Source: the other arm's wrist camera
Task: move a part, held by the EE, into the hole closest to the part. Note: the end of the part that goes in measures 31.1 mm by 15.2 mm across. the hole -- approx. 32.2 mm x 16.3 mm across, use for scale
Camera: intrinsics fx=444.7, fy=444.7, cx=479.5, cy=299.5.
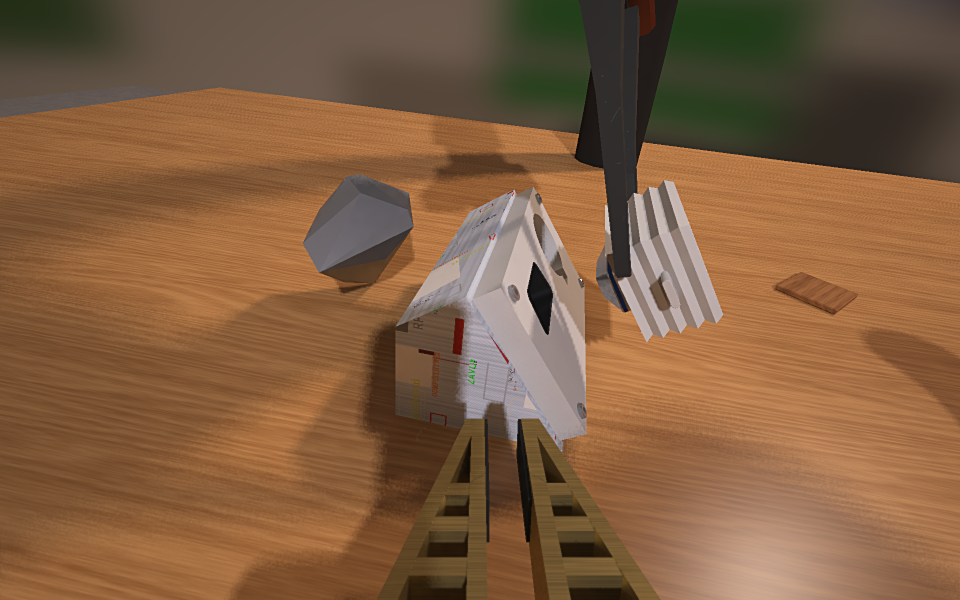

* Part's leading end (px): [600, 278]
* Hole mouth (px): [540, 294]
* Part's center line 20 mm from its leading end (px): [657, 258]
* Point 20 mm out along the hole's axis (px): [592, 274]
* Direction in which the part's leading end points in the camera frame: [-0.84, 0.31, 0.45]
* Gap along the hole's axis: 21.6 mm
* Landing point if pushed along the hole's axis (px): [545, 299]
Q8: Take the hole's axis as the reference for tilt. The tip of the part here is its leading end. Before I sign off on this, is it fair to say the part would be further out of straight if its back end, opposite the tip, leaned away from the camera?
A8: No
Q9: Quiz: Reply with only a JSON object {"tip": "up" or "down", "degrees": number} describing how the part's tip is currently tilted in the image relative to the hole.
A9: {"tip": "up", "degrees": 1.8}
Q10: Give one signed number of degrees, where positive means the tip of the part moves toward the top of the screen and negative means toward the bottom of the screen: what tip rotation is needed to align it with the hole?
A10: -1.8
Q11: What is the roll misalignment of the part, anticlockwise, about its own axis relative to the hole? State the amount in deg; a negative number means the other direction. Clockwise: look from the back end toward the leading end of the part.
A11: 1.9
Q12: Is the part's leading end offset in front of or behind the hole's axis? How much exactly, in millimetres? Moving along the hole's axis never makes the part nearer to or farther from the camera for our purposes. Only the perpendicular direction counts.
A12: 3.3 mm behind
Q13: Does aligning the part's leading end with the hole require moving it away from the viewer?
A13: No
